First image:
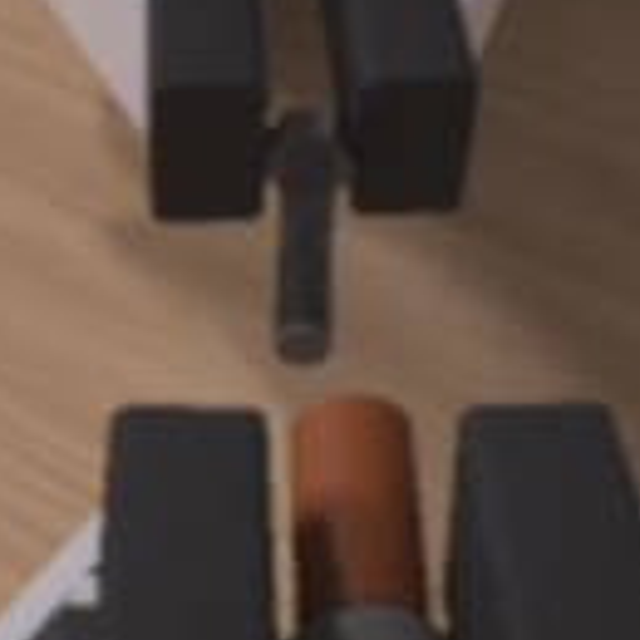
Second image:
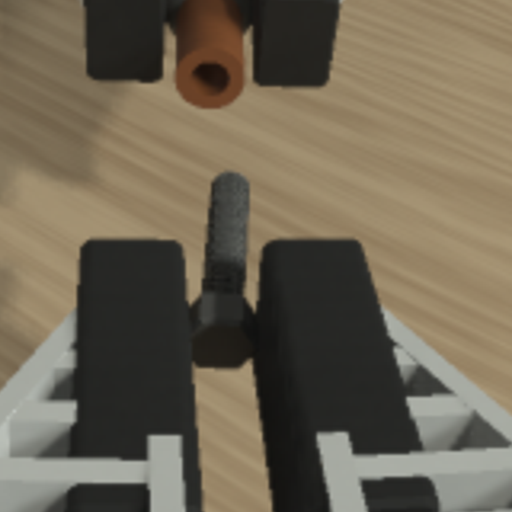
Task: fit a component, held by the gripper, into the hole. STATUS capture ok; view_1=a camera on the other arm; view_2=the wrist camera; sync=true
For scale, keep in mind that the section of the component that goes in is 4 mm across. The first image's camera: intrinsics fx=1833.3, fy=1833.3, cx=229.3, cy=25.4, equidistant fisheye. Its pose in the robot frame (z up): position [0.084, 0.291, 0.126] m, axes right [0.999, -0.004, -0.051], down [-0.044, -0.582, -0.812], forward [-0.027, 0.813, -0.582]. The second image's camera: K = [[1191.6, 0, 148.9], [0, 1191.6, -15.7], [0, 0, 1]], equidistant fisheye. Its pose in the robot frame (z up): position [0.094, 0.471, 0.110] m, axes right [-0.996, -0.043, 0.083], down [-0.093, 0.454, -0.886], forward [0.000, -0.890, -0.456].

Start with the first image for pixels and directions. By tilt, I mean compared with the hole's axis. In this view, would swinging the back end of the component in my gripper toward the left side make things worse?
No

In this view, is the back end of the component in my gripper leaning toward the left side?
No
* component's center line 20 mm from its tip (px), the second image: (220, 326)
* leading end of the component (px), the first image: (302, 348)
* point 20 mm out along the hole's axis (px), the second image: (211, 185)
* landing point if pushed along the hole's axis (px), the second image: (228, 124)

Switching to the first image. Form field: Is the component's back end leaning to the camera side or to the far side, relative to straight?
The back end leans 4.1° to the far side.

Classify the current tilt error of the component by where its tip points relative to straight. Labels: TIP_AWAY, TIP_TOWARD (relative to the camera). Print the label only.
TIP_TOWARD
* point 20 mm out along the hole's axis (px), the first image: (334, 202)
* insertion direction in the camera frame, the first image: [0.01, 0.62, -0.79]
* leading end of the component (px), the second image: (230, 185)
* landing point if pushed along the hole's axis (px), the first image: (308, 491)
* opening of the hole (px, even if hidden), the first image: (350, 434)
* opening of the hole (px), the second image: (210, 79)
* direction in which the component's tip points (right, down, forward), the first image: [-0.05, 0.56, -0.83]

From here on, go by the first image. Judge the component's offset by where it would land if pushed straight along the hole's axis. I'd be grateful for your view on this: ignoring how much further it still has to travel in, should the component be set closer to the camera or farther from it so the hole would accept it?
closer

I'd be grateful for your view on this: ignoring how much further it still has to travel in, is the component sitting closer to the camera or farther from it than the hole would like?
farther
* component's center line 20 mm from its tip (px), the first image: (307, 160)

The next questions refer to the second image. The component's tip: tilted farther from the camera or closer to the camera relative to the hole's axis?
closer

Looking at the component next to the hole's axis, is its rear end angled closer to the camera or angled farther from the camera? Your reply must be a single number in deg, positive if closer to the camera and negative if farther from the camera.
-3.6

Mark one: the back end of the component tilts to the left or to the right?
left
